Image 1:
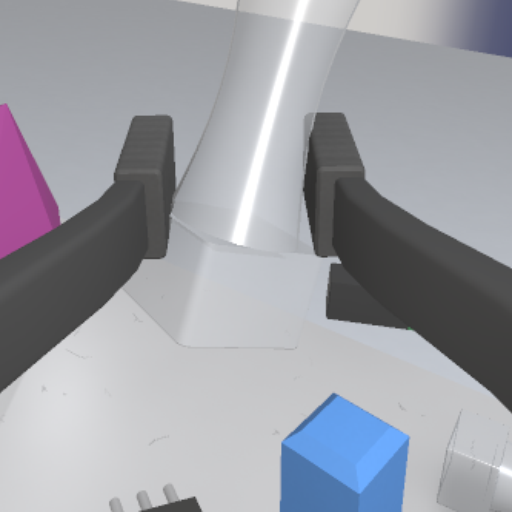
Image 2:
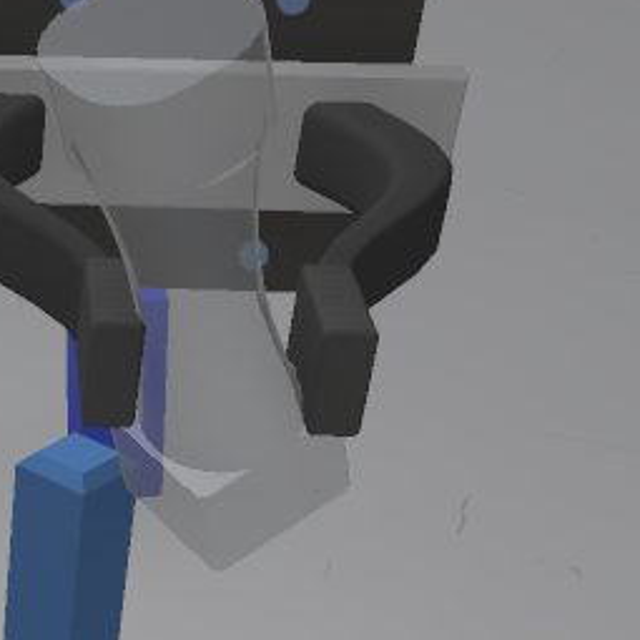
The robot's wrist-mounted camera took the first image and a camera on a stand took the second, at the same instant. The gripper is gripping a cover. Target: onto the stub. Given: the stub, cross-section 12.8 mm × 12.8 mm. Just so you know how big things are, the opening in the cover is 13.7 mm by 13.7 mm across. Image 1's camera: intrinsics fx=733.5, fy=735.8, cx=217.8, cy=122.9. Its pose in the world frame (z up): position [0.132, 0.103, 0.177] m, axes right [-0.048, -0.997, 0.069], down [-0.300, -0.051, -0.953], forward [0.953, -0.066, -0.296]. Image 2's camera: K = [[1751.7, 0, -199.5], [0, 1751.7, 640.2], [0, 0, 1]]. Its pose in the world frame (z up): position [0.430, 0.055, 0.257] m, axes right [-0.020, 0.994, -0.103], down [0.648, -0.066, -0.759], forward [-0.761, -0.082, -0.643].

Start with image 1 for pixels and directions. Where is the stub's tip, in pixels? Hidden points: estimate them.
(346, 428)
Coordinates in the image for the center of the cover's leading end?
(206, 316)
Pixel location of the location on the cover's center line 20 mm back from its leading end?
(240, 196)
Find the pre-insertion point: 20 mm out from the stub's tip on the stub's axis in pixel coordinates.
(353, 309)
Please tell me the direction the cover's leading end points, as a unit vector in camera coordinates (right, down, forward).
[-0.26, 0.96, 0.08]
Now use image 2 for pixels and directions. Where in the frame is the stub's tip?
(78, 452)
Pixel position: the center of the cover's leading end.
(235, 485)
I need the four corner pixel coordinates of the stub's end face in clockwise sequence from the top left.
(35, 452), (74, 432), (121, 452), (82, 473)
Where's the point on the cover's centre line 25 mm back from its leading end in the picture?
(210, 355)
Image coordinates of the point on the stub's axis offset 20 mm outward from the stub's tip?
(90, 326)
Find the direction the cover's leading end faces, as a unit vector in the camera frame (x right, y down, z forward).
[0.31, 0.59, 0.75]
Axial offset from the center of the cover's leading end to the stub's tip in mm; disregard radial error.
6 mm
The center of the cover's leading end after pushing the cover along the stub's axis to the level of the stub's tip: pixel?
(229, 520)
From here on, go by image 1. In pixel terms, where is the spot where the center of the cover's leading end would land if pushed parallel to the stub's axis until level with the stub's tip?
(207, 344)
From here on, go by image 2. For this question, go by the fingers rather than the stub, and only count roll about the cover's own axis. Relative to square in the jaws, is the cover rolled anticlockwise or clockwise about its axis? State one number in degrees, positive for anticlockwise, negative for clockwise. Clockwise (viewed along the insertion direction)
33
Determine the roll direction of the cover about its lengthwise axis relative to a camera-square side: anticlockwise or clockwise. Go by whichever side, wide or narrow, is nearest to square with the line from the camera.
Anticlockwise
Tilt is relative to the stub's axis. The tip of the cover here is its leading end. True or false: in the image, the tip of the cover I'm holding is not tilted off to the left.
True
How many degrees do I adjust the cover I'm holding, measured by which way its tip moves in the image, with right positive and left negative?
-14°
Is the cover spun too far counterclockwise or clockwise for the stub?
Clockwise
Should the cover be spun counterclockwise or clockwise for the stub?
Counterclockwise
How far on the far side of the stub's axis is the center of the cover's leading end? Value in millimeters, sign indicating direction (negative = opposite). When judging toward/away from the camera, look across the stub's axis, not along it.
-15
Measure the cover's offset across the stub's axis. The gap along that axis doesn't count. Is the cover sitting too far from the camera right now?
No
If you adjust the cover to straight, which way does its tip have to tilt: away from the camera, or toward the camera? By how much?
Toward the camera, 20 degrees
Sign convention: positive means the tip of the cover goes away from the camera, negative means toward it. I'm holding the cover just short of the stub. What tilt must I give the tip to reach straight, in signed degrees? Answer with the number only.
-20
